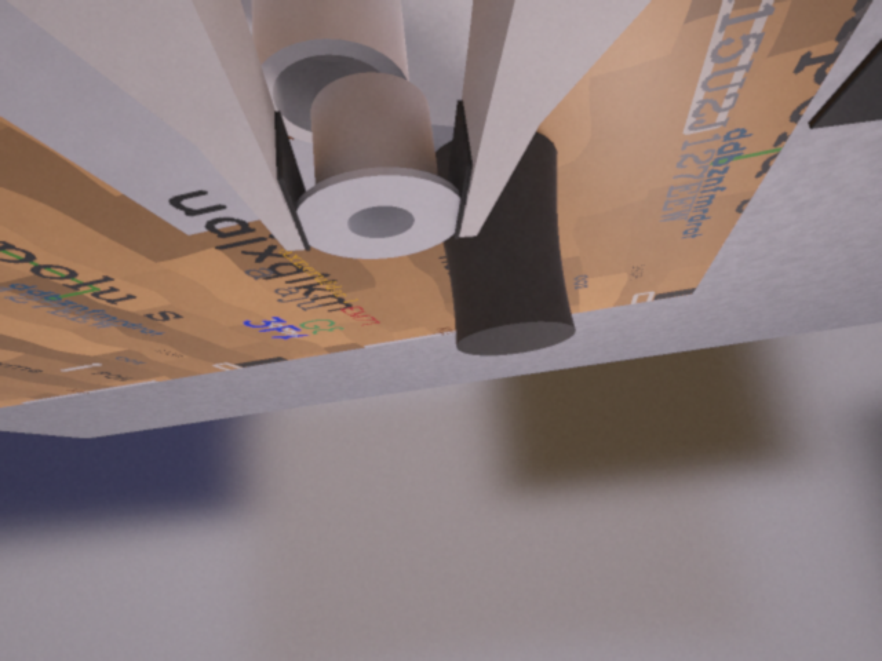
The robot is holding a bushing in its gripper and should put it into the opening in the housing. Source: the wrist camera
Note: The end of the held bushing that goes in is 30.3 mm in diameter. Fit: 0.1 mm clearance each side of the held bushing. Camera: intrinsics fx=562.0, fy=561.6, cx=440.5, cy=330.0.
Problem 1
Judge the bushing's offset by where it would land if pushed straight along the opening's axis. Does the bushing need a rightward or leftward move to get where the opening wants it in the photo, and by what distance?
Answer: Leftward, 9.2 mm
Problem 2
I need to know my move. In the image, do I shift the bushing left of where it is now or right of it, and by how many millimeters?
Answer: Left of it, 9.2 mm
